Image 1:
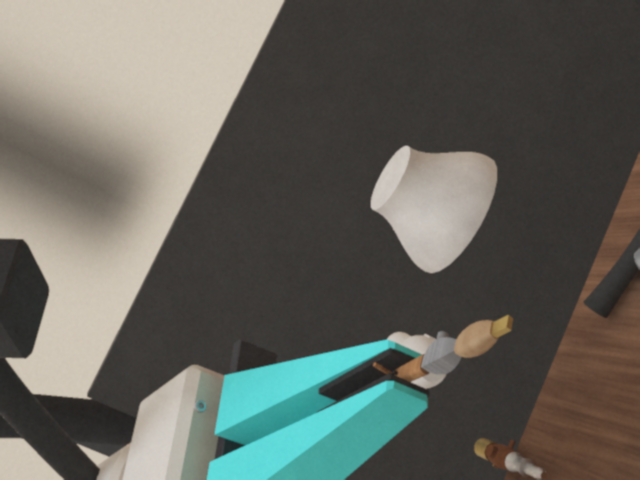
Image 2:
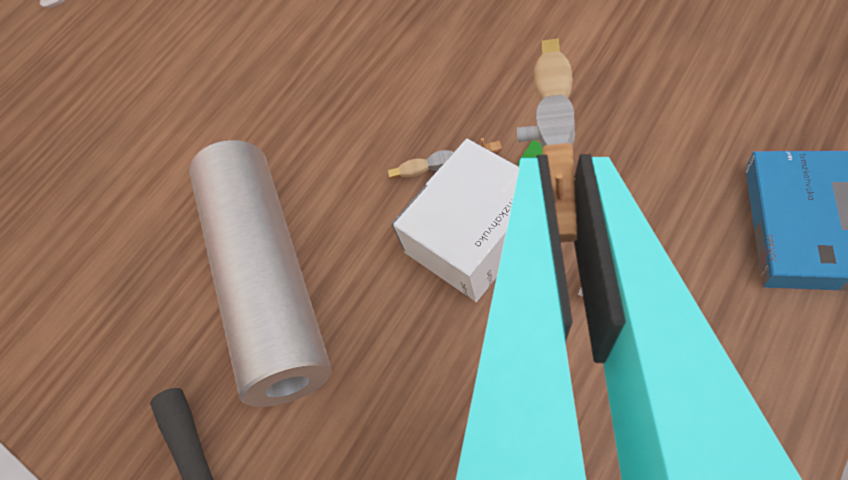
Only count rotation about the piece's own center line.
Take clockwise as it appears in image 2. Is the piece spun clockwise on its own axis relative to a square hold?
no
